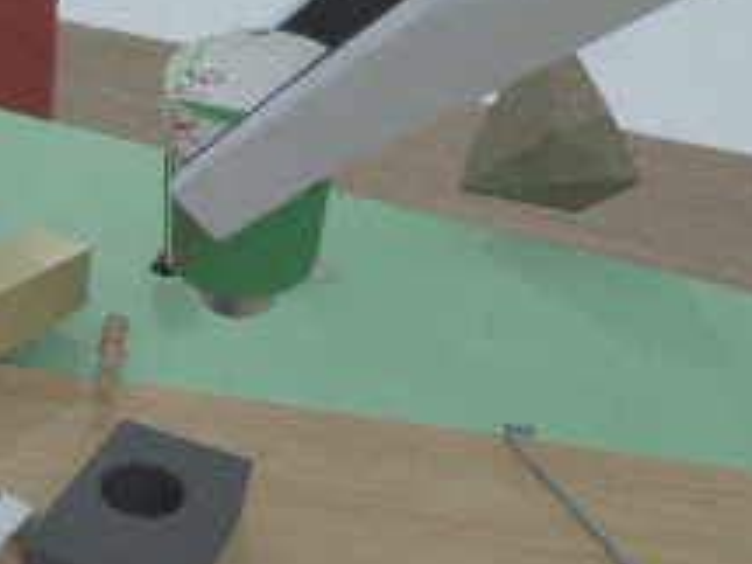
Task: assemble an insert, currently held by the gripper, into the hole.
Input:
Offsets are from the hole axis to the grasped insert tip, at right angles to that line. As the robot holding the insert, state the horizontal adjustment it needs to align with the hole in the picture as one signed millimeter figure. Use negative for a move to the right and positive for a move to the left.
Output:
+14.2 mm
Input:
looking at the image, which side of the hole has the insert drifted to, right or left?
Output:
right
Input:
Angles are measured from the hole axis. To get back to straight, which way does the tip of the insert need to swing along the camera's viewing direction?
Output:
Toward the camera
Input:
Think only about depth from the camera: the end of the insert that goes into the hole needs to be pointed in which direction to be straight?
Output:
Toward the camera
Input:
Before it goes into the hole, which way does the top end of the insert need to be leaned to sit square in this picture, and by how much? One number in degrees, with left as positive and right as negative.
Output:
-4.9°
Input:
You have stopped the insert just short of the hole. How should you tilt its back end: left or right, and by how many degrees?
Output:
Right, 4.9°
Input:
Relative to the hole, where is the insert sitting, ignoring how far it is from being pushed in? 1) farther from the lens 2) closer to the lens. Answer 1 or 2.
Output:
1
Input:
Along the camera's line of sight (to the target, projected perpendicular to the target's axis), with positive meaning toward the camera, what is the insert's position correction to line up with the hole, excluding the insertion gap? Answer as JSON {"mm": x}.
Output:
{"mm": 5.4}
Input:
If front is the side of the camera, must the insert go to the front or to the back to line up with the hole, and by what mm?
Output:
To the front, 5.4 mm.
